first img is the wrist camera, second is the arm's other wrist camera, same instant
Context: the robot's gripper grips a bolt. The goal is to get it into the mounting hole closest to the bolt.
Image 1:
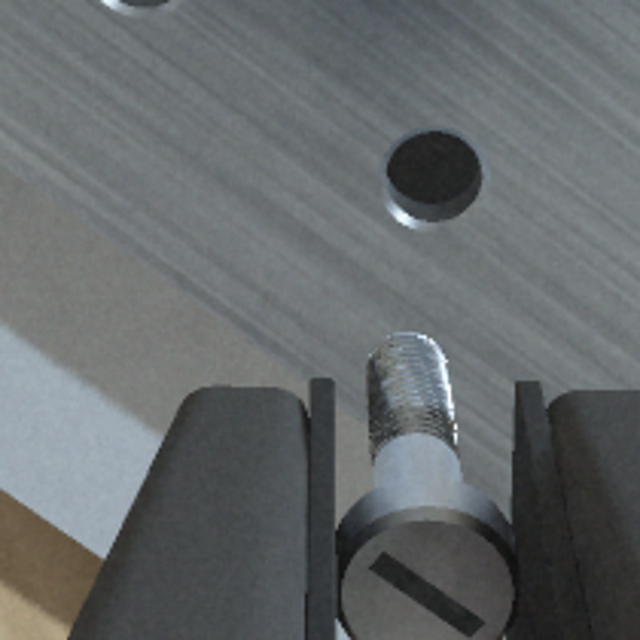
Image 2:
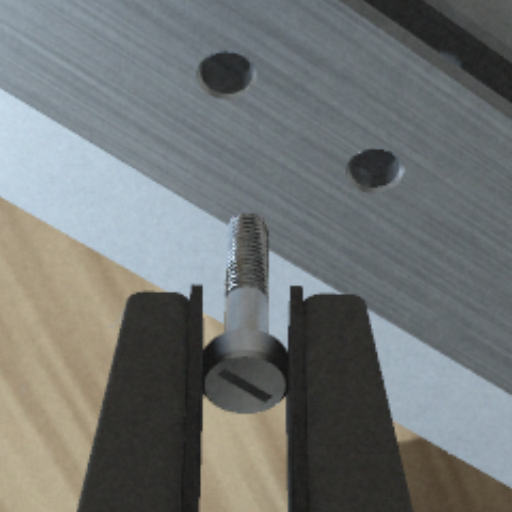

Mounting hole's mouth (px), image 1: [434, 179]
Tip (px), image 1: [406, 368]
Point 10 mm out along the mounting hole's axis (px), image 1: [442, 244]
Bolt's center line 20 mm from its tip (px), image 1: [426, 588]
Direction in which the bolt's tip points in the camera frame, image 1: [0.04, -0.37, 0.93]
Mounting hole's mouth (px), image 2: [226, 75]
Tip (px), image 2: [248, 227]
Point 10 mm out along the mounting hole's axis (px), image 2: [225, 133]
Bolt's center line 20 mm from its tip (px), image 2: [245, 381]
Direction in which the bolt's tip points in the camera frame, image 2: [0.00, -0.59, 0.81]
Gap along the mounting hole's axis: 24.8 mm
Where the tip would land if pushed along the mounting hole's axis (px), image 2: [248, 72]
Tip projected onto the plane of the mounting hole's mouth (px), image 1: [393, 187]
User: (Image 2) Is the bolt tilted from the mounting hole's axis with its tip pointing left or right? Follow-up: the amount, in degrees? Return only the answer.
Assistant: Right, 1°
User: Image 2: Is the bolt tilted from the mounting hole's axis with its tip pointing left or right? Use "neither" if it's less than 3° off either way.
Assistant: neither
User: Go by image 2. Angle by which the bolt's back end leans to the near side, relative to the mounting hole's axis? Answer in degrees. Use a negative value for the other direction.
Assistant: 1
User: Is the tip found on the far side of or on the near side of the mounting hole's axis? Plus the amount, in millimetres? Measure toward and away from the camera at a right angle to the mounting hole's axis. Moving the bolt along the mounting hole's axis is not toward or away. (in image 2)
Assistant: Near side, 0.5 mm
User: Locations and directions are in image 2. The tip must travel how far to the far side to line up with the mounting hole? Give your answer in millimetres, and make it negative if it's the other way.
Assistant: 0.5
